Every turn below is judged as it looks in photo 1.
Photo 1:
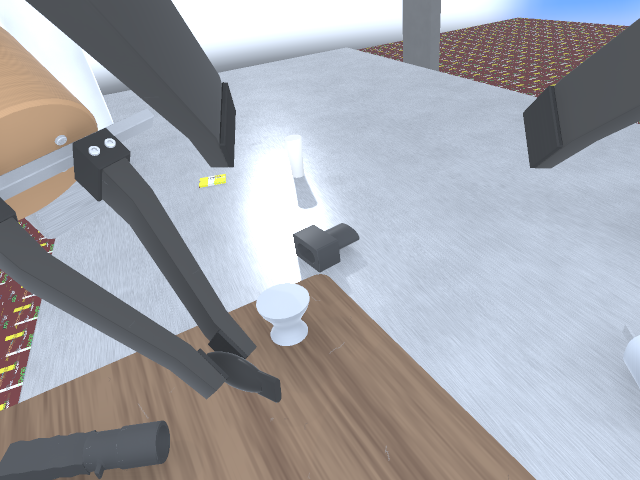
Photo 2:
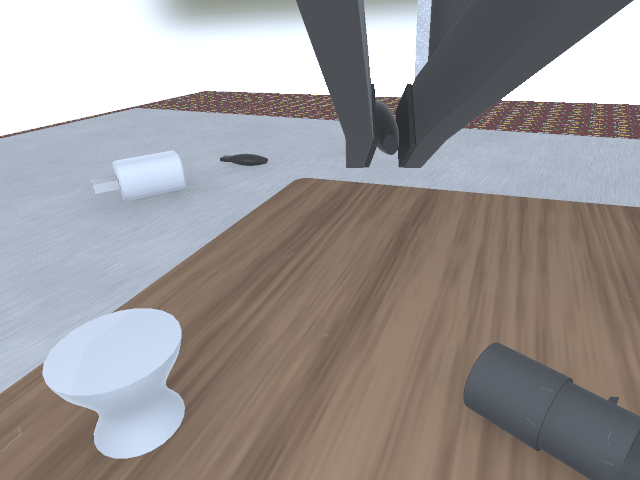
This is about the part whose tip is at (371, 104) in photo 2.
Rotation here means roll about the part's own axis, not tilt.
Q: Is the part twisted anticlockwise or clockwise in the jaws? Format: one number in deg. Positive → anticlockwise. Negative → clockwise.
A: -19

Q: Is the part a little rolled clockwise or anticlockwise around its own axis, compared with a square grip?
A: Clockwise

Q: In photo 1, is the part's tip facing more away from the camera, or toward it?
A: Toward
